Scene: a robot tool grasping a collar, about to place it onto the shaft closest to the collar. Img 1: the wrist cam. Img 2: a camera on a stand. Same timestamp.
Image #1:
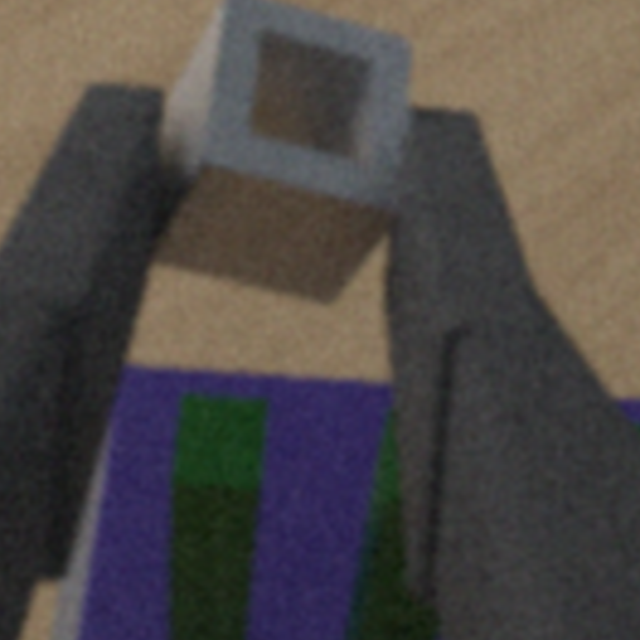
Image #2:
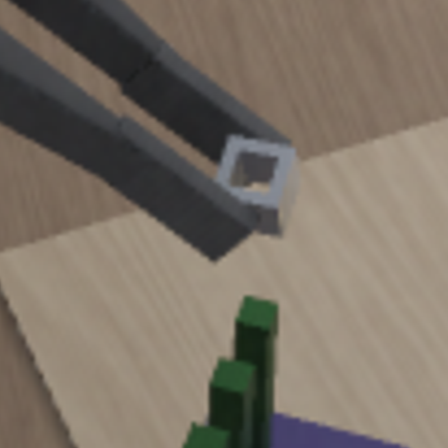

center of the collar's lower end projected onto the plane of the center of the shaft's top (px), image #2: (255,315)
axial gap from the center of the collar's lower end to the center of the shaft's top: 40.4 mm
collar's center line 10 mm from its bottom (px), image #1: (290,132)
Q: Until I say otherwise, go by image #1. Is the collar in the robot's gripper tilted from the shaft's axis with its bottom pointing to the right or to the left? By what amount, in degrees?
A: left, 16.9 deg
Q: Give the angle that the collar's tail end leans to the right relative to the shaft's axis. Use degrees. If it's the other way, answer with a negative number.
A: 16.9
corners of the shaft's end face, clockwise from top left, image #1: (181,392), (269,398), (262,488), (169,482)
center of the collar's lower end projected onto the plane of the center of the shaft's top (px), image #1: (232,440)
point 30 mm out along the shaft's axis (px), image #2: (260,229)
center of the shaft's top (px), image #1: (220,439)
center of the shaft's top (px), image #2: (256,311)
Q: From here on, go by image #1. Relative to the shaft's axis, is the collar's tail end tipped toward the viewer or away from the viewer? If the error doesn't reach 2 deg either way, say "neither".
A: toward
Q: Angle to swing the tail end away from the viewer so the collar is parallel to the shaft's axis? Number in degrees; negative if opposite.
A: 3.9
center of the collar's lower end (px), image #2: (260,202)
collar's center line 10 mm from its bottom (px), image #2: (255,182)
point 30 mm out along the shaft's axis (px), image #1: (231,265)
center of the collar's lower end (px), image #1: (249,196)
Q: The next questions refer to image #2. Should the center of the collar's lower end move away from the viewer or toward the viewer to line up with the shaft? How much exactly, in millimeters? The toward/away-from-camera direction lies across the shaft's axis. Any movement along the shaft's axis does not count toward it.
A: away, 1.1 mm
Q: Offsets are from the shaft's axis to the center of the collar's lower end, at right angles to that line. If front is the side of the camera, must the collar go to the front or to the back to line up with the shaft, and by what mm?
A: To the back, 1.1 mm.
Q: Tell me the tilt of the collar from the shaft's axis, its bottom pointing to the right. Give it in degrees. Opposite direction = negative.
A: 7.3
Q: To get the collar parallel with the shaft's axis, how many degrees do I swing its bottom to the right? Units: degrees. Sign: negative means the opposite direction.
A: -7.3
